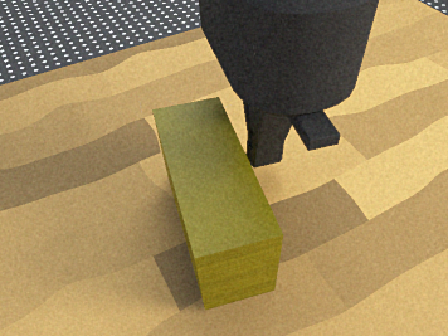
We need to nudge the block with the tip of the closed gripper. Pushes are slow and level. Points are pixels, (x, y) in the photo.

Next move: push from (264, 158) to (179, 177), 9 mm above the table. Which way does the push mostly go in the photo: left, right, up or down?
left

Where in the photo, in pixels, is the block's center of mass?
(212, 198)

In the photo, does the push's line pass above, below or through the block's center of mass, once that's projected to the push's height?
Above it

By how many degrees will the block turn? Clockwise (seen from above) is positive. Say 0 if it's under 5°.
-39
